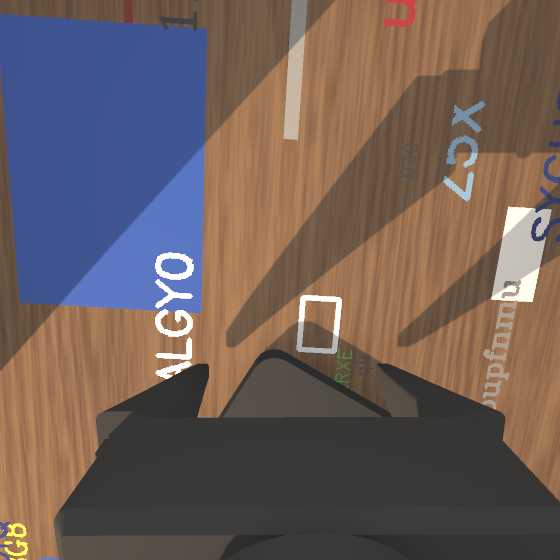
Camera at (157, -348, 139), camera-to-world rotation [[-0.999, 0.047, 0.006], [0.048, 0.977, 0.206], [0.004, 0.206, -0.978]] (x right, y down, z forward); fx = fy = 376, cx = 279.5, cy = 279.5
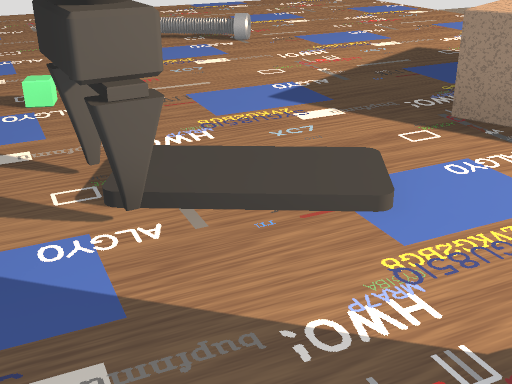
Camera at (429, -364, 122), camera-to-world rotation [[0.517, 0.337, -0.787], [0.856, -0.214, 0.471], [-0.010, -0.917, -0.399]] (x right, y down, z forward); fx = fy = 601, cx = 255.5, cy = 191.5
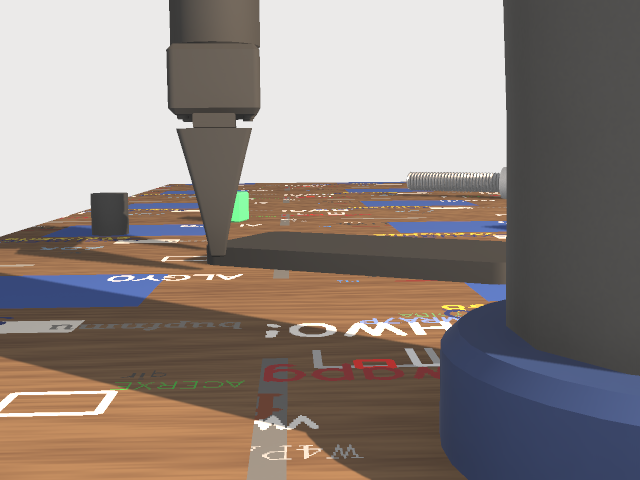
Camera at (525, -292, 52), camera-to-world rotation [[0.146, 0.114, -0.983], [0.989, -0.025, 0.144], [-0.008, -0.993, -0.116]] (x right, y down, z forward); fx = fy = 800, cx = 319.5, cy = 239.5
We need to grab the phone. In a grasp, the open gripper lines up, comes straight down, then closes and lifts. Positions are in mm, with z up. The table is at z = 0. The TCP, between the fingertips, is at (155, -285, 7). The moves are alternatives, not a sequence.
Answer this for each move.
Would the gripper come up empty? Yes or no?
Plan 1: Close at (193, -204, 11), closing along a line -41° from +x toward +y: Yes
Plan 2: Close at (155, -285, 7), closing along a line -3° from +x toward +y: Yes
